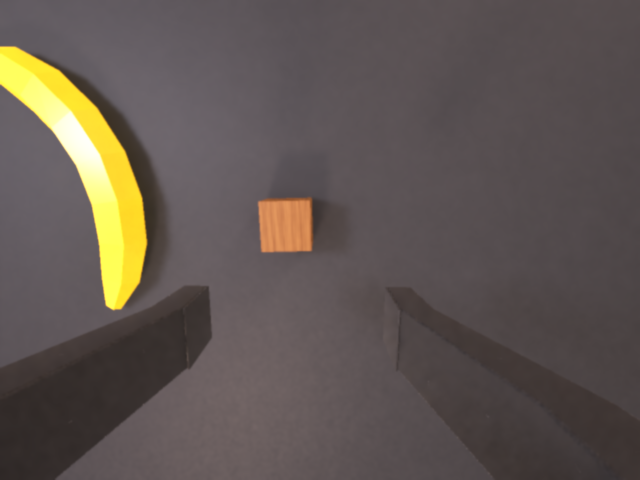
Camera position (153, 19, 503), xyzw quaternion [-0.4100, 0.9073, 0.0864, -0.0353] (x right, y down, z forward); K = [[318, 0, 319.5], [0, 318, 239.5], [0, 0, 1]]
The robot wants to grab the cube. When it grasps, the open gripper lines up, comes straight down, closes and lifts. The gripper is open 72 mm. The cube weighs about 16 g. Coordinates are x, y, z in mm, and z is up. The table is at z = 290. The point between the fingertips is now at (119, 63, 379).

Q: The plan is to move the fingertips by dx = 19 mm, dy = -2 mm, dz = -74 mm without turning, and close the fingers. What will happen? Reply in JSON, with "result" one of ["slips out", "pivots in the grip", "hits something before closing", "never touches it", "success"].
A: {"result": "success"}

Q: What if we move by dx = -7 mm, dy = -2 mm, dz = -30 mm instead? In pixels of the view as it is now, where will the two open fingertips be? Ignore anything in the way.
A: (243, 295) and (384, 296)

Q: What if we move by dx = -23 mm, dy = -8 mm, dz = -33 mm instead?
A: (275, 308) and (413, 309)

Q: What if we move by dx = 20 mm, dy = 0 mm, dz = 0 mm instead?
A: (176, 277) and (353, 278)
